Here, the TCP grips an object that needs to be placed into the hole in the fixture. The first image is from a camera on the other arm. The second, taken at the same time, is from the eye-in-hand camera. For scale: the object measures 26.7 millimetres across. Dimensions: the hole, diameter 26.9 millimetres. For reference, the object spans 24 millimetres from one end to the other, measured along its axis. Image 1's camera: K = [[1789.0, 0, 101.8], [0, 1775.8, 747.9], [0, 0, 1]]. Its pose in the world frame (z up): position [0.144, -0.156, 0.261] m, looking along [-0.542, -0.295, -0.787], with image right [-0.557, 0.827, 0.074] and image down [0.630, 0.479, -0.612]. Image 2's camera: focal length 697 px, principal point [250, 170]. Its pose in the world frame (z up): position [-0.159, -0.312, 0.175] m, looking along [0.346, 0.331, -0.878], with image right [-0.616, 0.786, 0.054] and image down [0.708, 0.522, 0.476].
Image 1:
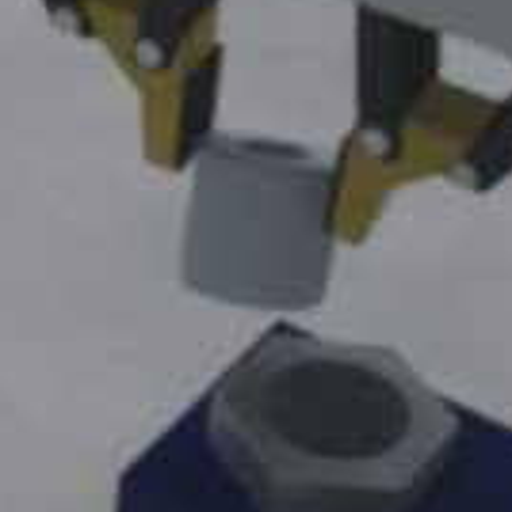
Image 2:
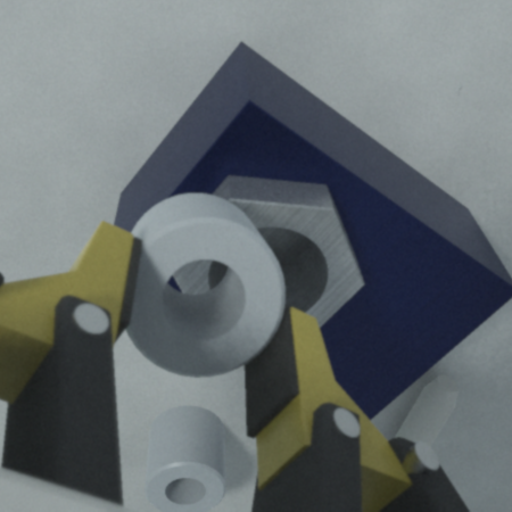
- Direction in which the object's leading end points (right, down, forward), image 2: [-0.14, -0.13, 0.98]
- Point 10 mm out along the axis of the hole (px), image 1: [346, 364]
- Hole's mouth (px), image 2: [268, 277]
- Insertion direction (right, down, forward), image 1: [-0.07, 0.61, 0.79]
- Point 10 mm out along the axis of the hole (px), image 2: [272, 306]
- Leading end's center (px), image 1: [250, 286]
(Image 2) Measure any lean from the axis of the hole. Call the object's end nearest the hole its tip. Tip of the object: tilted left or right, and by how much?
Left by 6°
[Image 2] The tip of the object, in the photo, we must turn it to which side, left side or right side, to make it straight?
right
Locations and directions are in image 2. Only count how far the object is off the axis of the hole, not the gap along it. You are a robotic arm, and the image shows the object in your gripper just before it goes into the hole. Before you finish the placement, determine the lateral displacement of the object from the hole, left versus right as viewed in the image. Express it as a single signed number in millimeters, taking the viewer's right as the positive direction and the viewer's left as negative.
-15.1 mm
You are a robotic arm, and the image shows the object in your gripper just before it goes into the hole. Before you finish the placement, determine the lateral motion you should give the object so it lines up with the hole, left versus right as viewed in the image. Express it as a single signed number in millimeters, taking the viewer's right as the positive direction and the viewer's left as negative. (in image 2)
+15.1 mm
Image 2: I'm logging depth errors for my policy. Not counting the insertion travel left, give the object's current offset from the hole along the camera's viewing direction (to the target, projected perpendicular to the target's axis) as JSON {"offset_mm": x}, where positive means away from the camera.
{"offset_mm": -16.1}
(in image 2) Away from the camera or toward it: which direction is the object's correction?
Away from the camera.
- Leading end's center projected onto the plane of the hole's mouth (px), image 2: [195, 220]
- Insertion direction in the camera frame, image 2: [-0.05, -0.48, 0.88]
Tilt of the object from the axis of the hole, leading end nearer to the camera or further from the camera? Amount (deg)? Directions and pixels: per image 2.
20 degrees further
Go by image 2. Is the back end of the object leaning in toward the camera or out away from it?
toward
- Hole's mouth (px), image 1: [336, 408]
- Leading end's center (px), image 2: [194, 261]
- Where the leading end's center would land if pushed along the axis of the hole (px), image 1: [239, 350]
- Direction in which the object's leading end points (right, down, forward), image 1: [-0.14, 0.85, 0.51]
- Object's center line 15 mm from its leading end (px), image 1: [266, 201]
